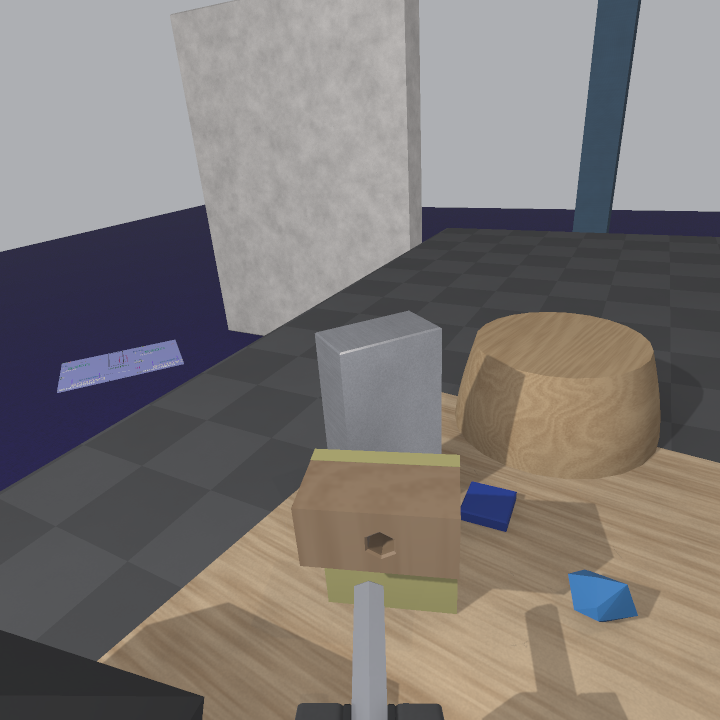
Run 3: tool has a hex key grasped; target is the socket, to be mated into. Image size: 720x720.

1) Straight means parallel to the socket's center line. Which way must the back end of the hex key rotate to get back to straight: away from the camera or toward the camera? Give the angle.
Toward the camera, 7°
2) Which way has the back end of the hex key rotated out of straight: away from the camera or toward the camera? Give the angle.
Away from the camera, 7°
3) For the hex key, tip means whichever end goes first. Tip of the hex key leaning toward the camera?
Yes
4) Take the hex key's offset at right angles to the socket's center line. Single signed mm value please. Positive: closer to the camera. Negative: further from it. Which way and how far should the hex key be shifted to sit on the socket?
-4.2
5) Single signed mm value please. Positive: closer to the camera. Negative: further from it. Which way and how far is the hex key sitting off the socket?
4.2
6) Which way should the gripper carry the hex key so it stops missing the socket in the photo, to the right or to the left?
It should carry it to the right.
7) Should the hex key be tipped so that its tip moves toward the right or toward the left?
Its tip should move toward the right.
